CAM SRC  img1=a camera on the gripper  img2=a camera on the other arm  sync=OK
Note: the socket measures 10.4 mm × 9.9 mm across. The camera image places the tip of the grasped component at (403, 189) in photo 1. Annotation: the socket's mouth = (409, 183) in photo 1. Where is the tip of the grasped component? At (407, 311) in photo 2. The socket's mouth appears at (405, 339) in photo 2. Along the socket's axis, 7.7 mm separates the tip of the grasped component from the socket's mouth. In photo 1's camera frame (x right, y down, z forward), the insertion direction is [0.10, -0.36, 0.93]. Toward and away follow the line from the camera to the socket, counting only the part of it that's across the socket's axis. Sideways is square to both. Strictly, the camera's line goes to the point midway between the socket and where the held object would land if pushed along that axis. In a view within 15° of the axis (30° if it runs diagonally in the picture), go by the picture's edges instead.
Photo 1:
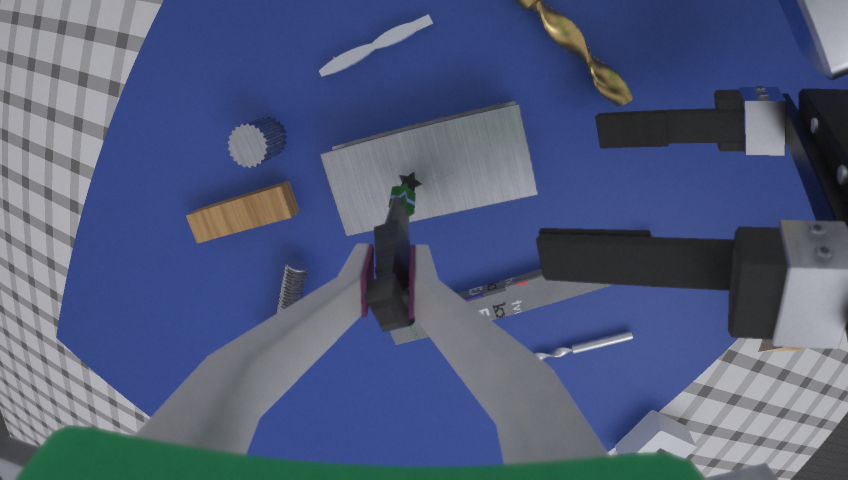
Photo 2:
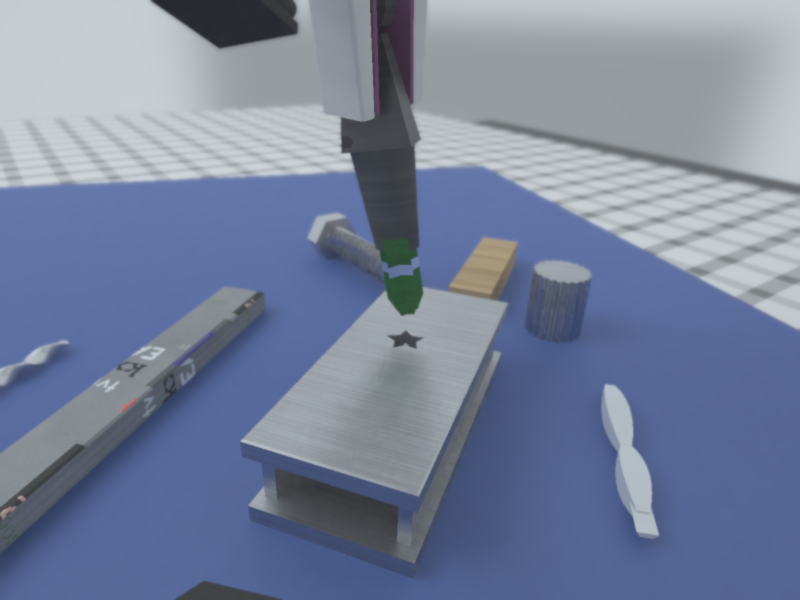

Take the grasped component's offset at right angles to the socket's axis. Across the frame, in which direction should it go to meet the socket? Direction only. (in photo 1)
right

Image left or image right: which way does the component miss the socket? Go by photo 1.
Image left

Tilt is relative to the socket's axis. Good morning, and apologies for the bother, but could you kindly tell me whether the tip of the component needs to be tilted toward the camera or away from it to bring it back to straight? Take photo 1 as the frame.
Away

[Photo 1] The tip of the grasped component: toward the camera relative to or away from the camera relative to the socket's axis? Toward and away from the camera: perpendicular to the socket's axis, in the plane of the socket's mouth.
away

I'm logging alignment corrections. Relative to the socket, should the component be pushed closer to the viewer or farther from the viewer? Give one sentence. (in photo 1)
It should be pushed closer to the viewer.

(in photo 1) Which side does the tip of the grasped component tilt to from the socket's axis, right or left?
left
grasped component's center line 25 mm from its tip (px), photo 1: (399, 218)
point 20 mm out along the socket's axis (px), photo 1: (402, 196)
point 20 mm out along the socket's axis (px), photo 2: (408, 270)
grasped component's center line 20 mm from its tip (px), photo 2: (396, 240)
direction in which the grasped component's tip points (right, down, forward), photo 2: [0.15, 0.89, 0.43]
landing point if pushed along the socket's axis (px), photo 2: (406, 336)
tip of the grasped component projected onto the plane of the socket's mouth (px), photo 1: (406, 184)

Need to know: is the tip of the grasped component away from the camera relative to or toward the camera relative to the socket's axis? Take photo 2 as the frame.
away
